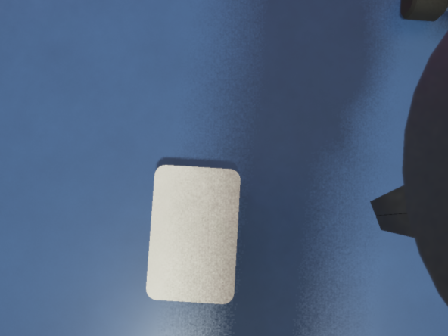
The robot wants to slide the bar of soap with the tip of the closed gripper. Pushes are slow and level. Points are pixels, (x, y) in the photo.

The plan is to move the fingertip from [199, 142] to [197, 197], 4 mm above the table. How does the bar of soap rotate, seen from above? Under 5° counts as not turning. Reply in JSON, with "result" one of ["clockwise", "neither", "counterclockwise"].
{"result": "neither"}
